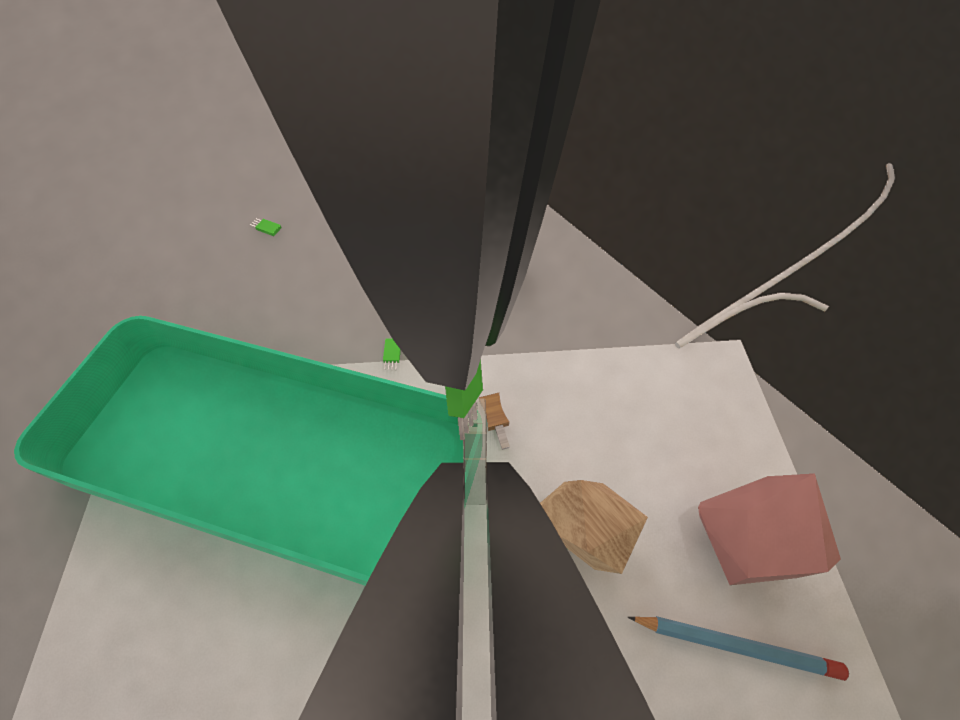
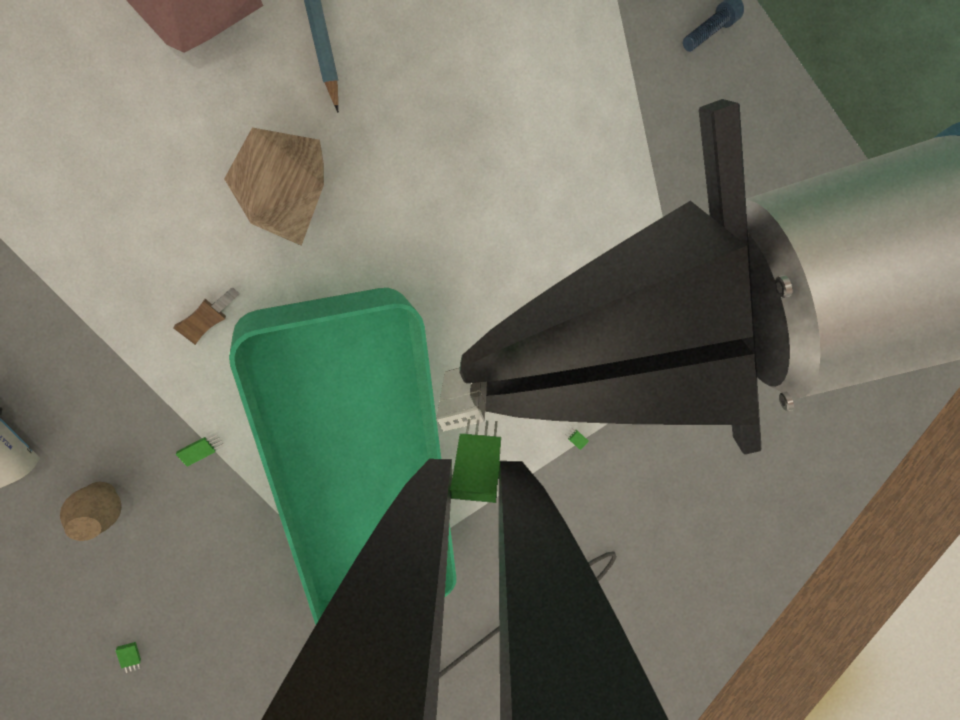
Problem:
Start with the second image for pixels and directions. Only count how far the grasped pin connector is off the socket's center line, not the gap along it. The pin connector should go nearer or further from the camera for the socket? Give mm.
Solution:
Further, 1.5 mm.
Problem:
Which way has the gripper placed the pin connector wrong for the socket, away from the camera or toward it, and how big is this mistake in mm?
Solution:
Toward the camera, 1.5 mm.
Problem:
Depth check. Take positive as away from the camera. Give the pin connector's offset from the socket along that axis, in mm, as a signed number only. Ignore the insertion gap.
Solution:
-1.5
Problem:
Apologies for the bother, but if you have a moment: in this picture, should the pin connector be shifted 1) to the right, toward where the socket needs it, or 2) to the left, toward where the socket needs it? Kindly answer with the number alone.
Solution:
2
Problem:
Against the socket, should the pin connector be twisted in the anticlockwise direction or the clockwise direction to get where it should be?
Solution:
anticlockwise
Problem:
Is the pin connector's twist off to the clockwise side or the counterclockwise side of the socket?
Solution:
clockwise
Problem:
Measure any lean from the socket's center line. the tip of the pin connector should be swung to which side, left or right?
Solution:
left
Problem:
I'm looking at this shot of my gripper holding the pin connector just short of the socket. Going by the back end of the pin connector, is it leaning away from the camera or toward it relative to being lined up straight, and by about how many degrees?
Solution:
Away from the camera, 6°
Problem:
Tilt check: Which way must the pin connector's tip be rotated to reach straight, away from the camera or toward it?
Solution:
The tip must be rotated 6° away from the camera.
